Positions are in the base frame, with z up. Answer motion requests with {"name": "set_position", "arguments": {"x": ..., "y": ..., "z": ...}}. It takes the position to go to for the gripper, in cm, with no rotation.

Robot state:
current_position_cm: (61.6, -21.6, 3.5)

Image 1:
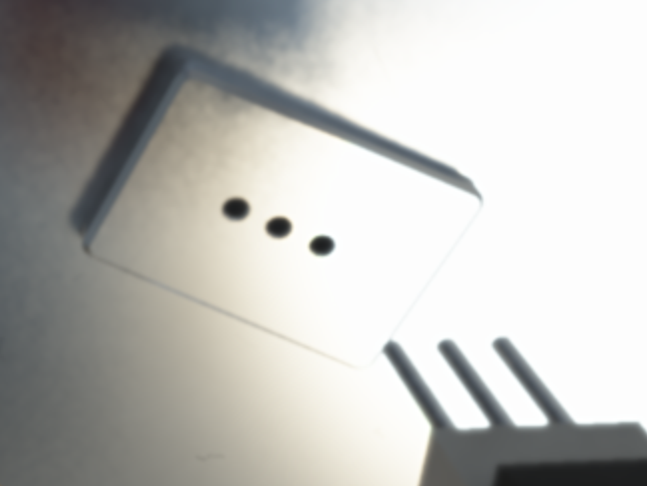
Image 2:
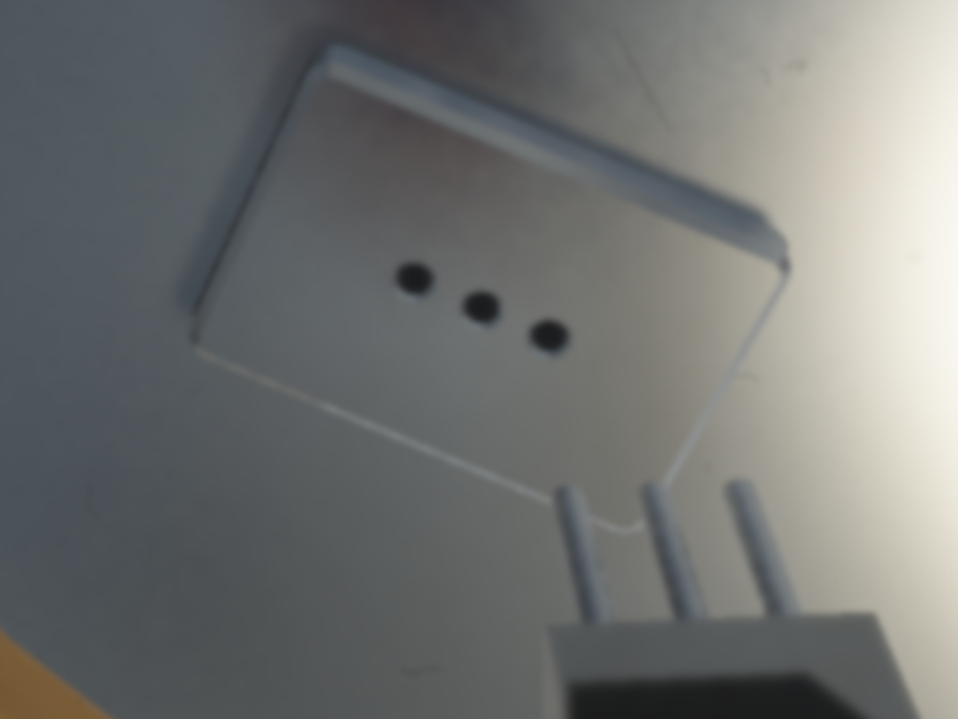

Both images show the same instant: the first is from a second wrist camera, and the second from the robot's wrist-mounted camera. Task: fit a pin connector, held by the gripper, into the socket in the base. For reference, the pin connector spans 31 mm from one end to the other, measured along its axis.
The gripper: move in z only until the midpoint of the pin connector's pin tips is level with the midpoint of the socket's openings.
{"name": "set_position", "arguments": {"x": 61.6, "y": -21.6, "z": 2.5}}
